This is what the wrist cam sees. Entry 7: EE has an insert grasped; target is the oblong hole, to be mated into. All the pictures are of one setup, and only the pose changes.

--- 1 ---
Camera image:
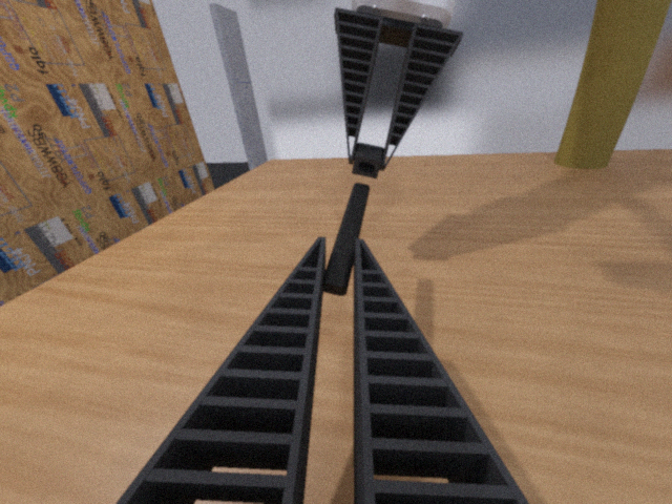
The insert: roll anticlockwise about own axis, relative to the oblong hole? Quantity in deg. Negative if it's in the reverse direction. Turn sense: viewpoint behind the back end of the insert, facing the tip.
+1.5
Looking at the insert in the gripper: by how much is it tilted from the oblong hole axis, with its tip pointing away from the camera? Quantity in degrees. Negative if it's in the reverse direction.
+0.6
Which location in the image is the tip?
(361, 187)
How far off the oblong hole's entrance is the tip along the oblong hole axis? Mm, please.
26 mm

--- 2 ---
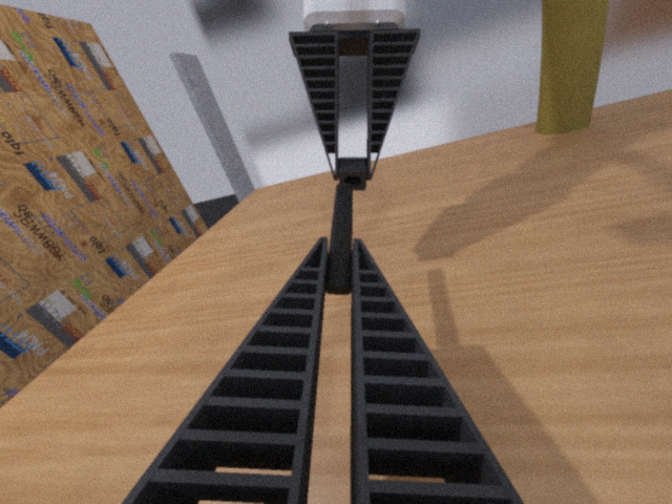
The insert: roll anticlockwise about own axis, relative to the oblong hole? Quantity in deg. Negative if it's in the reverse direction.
-2.9
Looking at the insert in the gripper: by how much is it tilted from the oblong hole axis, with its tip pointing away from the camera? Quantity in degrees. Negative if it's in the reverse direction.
+0.1
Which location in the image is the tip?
(344, 187)
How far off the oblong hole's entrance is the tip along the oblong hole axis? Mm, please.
12 mm

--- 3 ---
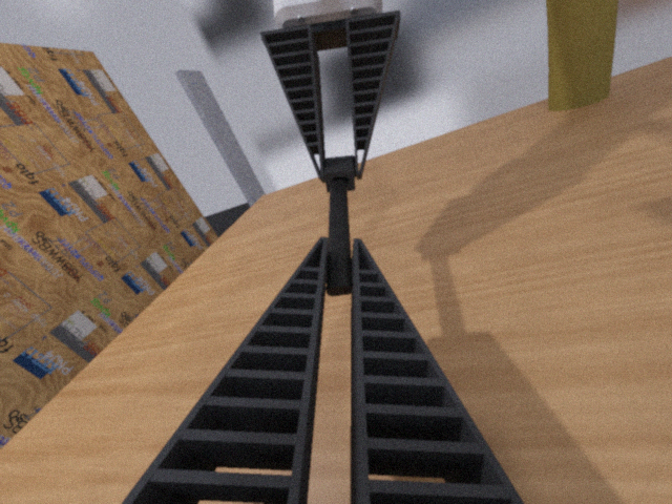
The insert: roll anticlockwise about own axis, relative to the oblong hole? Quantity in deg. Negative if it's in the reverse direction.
+5.5
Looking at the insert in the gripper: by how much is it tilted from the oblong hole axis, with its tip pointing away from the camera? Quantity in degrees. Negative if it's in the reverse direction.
-1.2
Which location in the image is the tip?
(338, 184)
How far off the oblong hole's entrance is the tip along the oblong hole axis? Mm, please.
0 mm

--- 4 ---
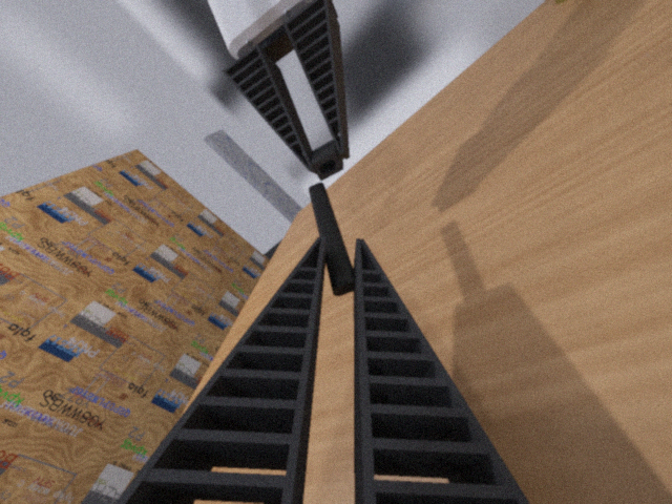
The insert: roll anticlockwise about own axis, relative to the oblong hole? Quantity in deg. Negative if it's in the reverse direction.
-9.2
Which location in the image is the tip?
(316, 187)
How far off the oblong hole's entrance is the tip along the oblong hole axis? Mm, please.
18 mm

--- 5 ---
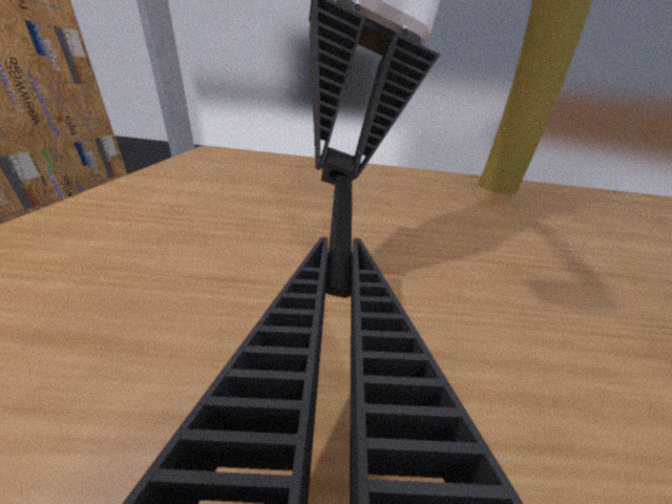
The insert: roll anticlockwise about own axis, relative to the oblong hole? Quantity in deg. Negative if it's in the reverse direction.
+1.8
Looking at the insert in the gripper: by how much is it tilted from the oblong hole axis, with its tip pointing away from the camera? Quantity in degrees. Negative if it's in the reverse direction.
-3.4
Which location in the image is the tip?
(343, 180)
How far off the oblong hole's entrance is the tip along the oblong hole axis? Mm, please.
4 mm

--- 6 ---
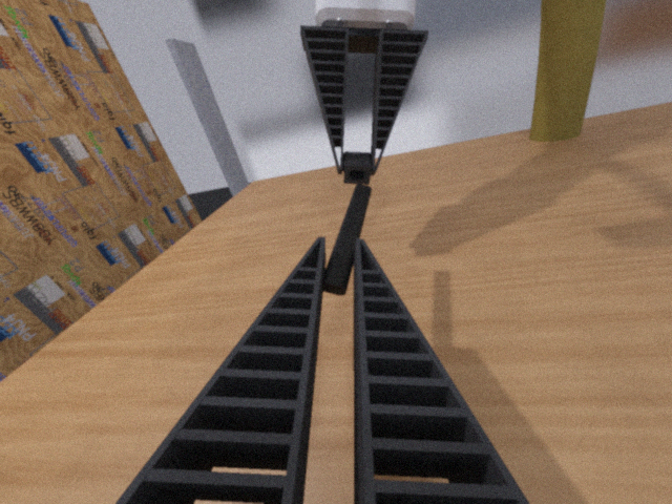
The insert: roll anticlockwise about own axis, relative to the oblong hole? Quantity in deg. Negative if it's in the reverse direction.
-5.9
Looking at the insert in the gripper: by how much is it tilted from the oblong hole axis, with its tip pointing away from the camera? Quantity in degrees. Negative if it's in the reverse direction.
+1.8
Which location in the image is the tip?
(363, 189)
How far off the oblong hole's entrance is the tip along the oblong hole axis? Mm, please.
22 mm
